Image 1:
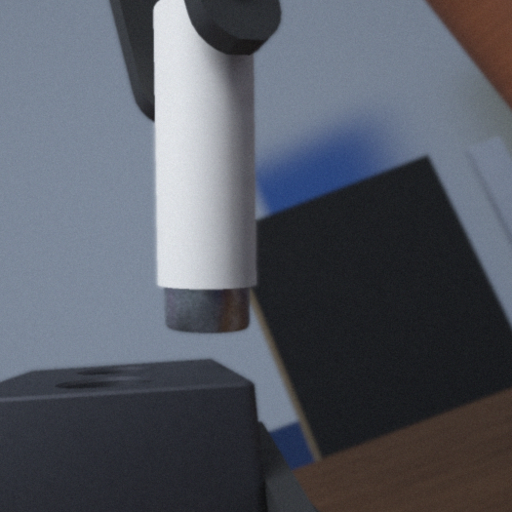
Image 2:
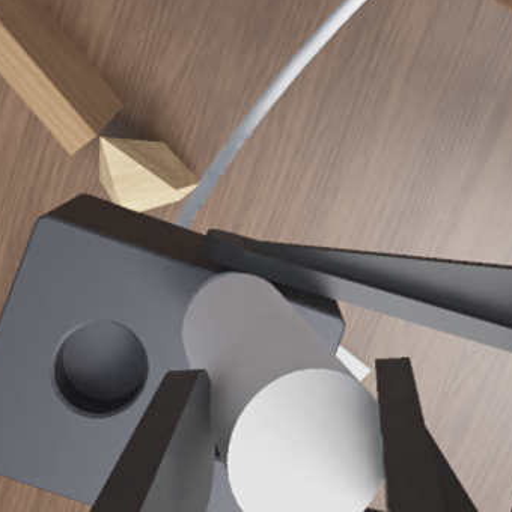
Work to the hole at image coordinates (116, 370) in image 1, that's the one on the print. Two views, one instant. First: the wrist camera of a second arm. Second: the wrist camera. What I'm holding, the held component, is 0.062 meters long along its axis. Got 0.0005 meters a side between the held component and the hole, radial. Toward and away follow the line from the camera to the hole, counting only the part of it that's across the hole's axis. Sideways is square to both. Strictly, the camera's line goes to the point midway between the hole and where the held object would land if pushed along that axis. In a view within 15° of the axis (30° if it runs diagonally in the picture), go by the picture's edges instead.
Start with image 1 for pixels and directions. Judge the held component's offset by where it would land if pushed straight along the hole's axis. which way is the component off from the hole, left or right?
right

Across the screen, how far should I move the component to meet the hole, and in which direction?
19.9 mm to the left

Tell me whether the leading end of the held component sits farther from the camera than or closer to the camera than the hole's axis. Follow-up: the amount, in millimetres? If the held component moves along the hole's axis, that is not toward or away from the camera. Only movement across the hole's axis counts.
closer, 19.9 mm

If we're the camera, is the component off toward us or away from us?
toward us

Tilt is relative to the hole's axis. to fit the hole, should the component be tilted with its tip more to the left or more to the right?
right

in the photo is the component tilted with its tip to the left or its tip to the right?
left

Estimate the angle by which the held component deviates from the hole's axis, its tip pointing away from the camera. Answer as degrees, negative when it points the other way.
9.8
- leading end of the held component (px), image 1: (206, 326)
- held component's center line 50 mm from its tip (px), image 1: (203, 70)
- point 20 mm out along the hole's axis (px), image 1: (110, 284)
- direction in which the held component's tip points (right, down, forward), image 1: [0.02, 1.00, 0.03]
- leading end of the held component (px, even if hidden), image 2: (229, 316)
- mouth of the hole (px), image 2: (99, 369)
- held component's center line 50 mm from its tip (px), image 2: (287, 415)
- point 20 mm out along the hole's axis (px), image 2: (77, 407)
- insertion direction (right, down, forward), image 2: [-0.07, 0.04, 1.00]
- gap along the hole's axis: 8.8 mm
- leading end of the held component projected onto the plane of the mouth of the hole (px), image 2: (231, 304)
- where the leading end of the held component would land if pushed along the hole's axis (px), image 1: (211, 371)

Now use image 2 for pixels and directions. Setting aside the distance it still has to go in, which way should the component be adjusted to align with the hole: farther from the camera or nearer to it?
Farther

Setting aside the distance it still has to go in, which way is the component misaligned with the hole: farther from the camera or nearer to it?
Nearer
